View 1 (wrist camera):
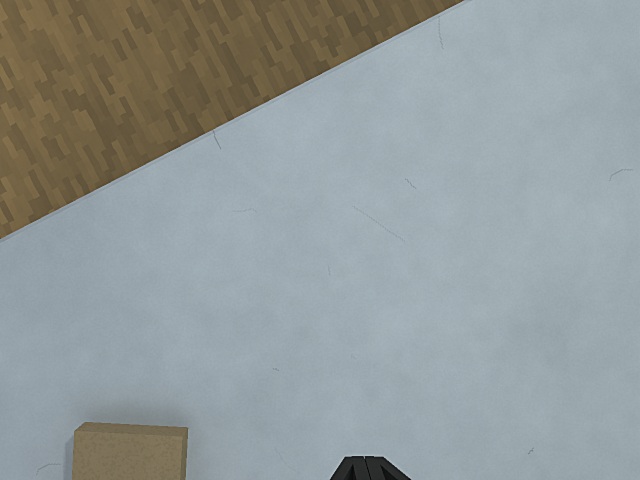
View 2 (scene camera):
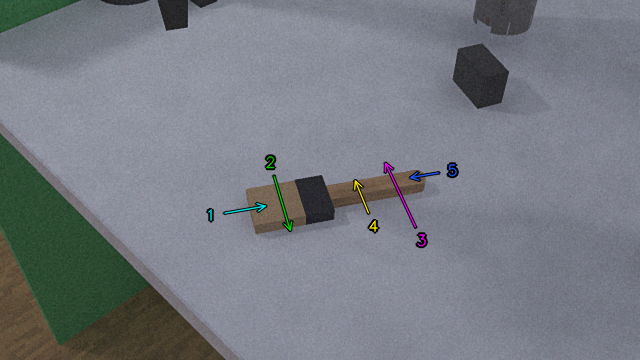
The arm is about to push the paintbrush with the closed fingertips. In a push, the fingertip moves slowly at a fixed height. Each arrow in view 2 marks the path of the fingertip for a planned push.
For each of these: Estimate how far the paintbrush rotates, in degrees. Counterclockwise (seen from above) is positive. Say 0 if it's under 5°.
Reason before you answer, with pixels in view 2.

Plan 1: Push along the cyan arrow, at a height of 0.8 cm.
Center of mass: (323, 197)
Path: (224, 213) to (265, 206)
Looking along the push, its line passes 0.1 cm left of the center of mass.
That leaves almost no lever to turn it.
Answer: 0
